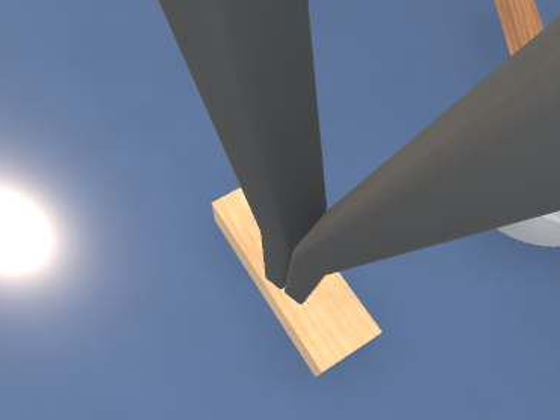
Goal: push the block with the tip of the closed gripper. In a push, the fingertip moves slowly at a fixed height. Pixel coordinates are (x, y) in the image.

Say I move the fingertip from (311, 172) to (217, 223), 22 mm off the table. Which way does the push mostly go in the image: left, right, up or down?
left

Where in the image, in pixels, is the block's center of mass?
(290, 270)

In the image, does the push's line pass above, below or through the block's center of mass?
Above it

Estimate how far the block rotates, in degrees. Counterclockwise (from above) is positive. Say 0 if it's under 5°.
36
